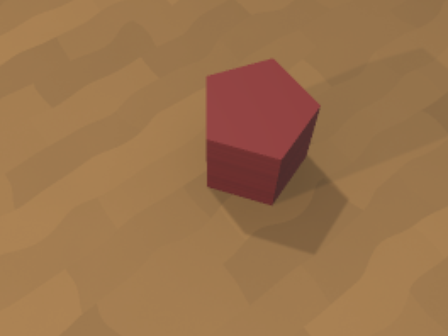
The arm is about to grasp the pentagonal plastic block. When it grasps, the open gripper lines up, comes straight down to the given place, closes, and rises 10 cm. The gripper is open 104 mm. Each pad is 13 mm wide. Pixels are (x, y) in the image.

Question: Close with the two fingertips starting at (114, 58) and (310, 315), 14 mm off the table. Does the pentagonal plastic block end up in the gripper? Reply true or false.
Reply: false
